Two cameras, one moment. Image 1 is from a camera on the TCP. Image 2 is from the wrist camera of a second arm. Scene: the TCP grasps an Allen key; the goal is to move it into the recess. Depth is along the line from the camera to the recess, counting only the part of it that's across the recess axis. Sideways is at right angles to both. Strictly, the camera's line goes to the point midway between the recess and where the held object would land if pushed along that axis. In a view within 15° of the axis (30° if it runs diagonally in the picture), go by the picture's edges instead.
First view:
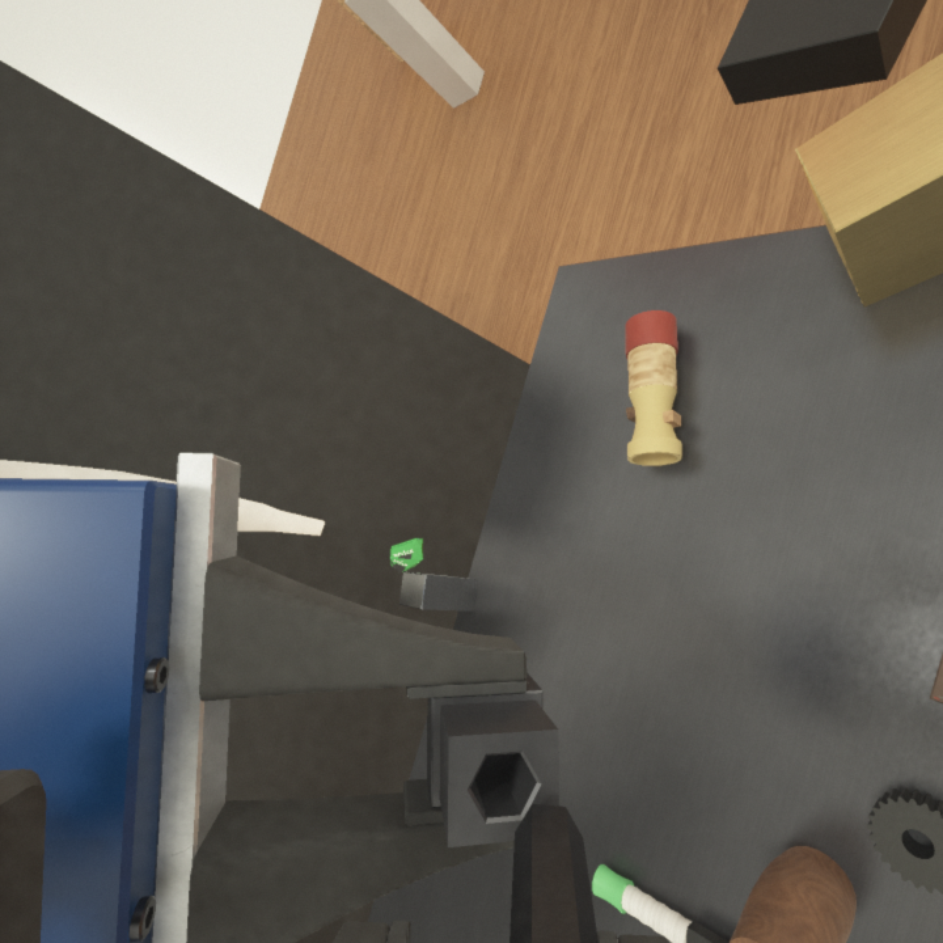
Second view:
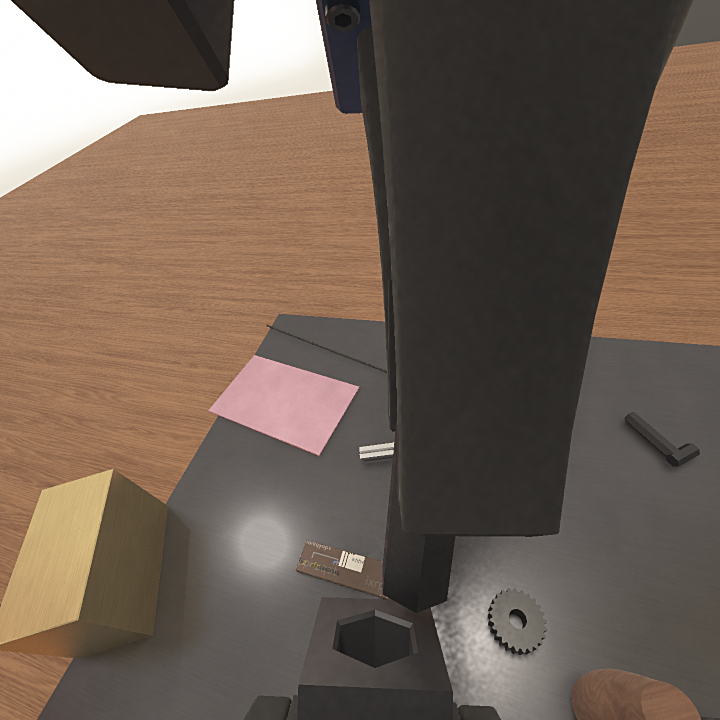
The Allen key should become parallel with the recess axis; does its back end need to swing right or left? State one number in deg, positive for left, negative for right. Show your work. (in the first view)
Tip at (548, 832)
10 mm back along its center line: (551, 886)
If it were straight, that would be at (572, 880)
The difference has a component of 22.3 px left
At about 8.07 px/mm, that's 22.3 / 8.07 = 2.8 mm
Its back end leans asin(2.8 / 10) = 16° that way, so its tip points right
So: -16
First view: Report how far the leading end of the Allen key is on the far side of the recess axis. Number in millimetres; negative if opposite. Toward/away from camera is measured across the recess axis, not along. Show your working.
The first view: tip at (548, 832), recess at (504, 786)
The second view: tip at (412, 587), recess at (374, 635)
Let g be the gap along the axis, d the offset away from the first view's camera, and s the offset to the right in the first view
s ≈ 3.1 mm
In the first view it looks 7.7 mm out along the axis: 0.49 g + 0.87 d - 0.03 s = 7.7
In the second view it looks 5.6 mm out along the axis: 0.86 g + 0.22 d + 0.45 s = 5.6
Solving: g = 3.0 mm, d = 7.2 mm
So: +7.2
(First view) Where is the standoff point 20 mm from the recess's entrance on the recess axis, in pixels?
(544, 881)
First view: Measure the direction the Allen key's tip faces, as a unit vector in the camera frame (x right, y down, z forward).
[0.12, 0.02, 0.99]
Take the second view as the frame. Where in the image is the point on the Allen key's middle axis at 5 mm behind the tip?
(416, 555)
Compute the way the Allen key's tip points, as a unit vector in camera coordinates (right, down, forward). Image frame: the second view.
[-0.07, 0.98, 0.18]
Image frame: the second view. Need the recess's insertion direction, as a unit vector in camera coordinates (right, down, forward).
[-0.01, 1.00, -0.10]
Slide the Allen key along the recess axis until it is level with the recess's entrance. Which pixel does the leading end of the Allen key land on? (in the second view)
(412, 610)
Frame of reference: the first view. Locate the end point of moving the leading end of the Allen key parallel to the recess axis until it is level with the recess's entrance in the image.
(542, 819)
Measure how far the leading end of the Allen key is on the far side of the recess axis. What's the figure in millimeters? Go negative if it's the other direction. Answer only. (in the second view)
+6.2
